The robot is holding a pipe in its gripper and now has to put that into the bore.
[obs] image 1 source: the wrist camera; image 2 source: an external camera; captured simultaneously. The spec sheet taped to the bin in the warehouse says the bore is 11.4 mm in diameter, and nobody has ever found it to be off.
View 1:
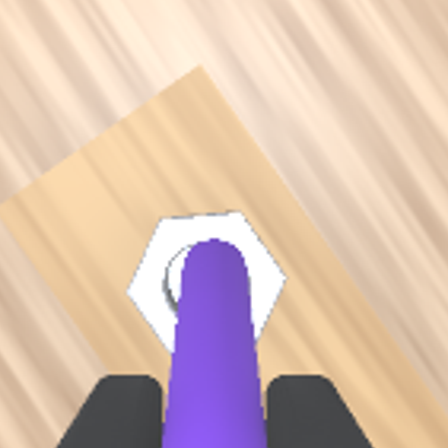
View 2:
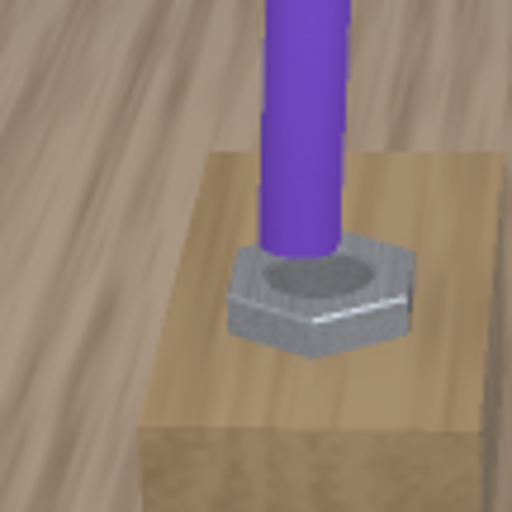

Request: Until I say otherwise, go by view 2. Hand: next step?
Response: Tilt the pipe's back end 4 deg left and 4 deg towards the camera, pivoting on its tip. Shift the pipe 2 mm right and 1 mm away from the camera. Then push it straight in.
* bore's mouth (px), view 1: [206, 285]
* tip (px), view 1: [214, 270]
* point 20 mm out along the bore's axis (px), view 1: [206, 292]
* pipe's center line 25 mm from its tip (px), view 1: [214, 299]
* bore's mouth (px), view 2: [320, 271]
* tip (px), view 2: [298, 242]
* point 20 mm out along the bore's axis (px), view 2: [314, 105]
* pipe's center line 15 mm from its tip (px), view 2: [303, 113]
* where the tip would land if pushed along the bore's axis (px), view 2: [300, 276]
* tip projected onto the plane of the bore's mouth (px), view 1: [214, 269]
